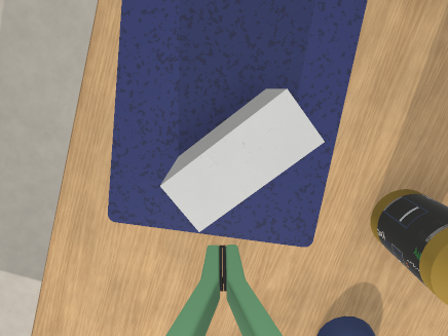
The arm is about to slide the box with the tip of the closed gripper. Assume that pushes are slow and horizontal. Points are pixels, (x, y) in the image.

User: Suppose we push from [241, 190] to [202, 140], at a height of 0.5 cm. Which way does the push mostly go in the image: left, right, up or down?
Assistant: up

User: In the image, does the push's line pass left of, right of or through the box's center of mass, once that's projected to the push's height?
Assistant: Left of it

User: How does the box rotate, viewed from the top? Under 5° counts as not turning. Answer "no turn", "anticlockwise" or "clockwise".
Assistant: clockwise
